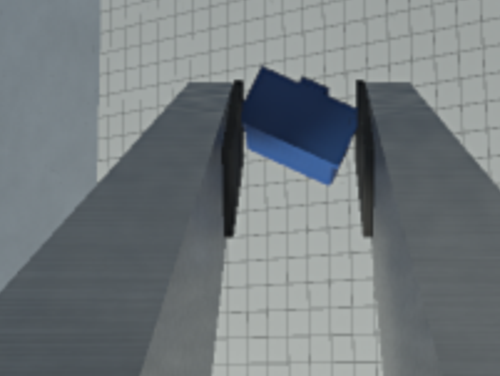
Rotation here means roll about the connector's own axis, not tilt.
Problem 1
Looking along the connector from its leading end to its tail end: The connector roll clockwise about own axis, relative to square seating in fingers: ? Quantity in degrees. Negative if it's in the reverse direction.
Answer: -24.9
